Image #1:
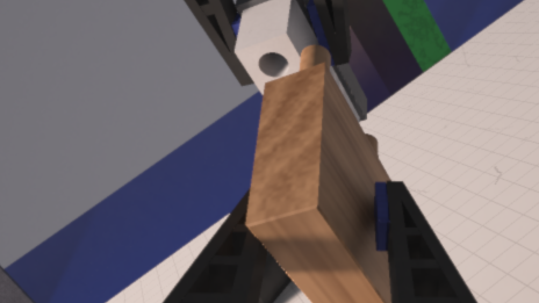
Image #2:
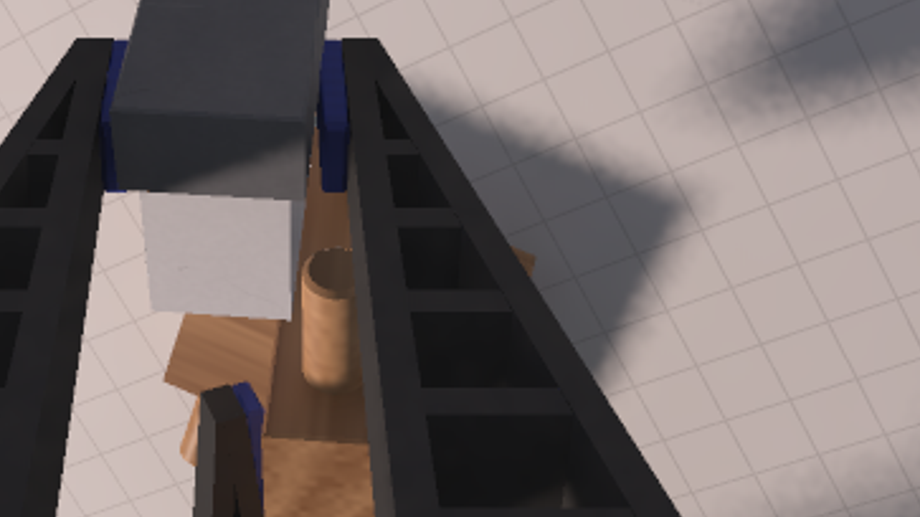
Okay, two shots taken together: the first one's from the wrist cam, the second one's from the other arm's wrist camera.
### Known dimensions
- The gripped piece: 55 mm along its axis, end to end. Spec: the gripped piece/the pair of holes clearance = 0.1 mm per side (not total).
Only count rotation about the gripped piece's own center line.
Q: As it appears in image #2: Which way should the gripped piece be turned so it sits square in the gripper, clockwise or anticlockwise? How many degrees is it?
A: 24° anticlockwise

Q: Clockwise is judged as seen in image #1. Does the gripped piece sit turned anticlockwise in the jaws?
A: yes

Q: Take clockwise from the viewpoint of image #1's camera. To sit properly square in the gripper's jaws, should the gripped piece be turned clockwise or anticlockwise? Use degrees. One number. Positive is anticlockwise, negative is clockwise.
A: -24

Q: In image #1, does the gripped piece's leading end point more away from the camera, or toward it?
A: away

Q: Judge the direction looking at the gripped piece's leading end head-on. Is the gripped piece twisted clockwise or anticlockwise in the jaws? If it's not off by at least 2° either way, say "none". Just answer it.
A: clockwise
